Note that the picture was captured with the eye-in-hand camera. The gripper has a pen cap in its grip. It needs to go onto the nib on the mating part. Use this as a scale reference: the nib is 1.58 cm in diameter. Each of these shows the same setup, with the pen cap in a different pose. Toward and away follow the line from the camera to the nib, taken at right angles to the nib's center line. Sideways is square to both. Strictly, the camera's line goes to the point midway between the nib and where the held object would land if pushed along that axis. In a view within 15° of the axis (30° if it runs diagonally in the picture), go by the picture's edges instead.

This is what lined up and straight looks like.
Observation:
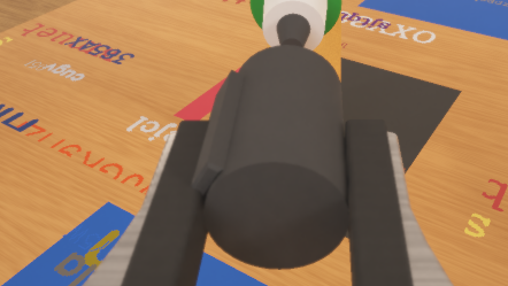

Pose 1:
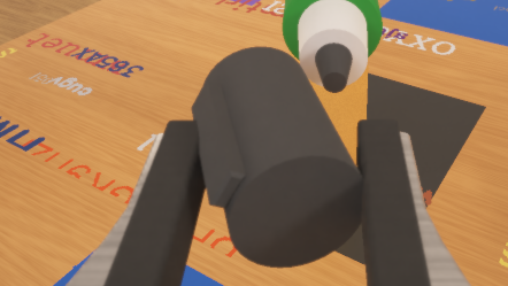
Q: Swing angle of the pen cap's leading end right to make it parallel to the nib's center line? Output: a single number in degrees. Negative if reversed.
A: 17
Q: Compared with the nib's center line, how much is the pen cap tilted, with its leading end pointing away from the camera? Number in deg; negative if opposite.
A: 2
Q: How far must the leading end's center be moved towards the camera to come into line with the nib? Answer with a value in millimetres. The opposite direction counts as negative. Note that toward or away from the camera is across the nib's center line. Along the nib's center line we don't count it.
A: 1.1
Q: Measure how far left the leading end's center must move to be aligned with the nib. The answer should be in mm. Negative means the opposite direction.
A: -15.0

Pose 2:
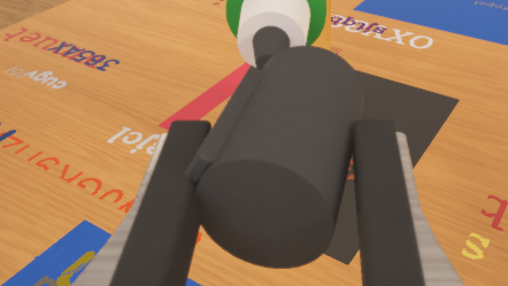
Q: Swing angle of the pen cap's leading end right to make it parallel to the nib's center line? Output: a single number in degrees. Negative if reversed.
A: -11
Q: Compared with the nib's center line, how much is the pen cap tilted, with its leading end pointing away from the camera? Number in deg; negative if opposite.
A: -1
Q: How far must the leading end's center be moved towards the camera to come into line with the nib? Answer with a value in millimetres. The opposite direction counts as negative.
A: 2.3
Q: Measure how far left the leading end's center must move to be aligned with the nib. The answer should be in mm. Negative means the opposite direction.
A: 8.7

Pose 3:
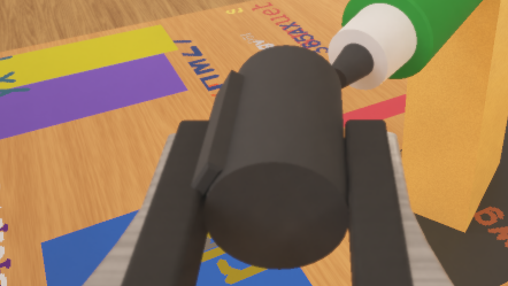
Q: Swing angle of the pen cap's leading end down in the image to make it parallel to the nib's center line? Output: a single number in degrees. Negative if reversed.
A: 23
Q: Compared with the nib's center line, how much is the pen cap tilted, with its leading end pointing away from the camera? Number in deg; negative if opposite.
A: 20
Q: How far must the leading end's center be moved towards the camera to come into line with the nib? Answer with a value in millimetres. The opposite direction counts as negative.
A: 2.0
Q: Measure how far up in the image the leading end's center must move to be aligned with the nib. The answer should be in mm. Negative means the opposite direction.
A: -4.3

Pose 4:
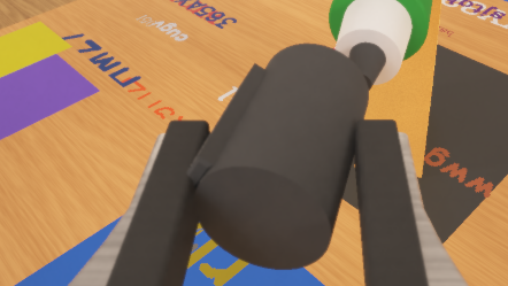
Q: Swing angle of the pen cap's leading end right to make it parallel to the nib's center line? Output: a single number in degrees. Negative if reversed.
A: -1
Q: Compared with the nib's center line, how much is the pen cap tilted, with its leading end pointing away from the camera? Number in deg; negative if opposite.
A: 2
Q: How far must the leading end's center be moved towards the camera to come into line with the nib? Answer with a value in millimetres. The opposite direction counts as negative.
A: -0.8
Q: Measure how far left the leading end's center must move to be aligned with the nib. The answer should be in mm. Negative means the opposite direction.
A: -7.7

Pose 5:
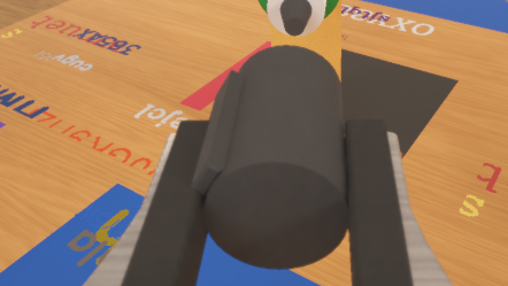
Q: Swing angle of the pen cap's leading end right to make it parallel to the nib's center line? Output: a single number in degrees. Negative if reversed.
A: 0
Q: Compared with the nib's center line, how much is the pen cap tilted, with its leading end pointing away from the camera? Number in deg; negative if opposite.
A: 0
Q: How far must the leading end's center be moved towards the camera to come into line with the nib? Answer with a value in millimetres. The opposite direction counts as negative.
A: -0.1
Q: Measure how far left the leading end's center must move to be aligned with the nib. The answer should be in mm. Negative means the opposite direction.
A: -0.1

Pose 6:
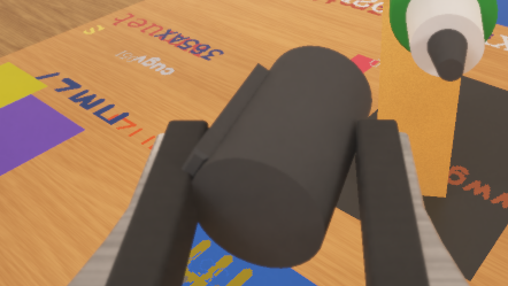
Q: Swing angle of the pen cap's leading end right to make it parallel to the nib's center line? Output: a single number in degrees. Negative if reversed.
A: -9
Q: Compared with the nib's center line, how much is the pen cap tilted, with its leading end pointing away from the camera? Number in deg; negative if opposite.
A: 0
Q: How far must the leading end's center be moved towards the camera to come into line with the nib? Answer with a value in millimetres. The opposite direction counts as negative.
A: 4.9
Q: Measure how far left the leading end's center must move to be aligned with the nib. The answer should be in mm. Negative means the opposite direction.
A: -23.8

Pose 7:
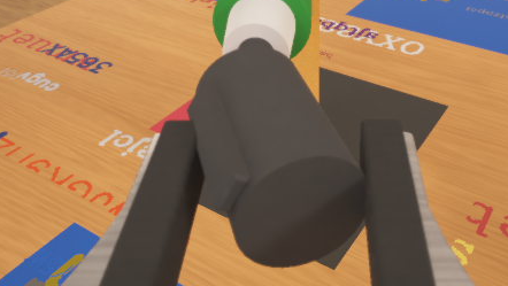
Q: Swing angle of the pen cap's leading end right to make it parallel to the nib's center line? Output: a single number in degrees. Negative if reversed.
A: 20
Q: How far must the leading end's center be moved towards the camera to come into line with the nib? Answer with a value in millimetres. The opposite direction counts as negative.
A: -0.1
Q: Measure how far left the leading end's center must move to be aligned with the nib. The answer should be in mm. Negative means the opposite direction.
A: 0.1
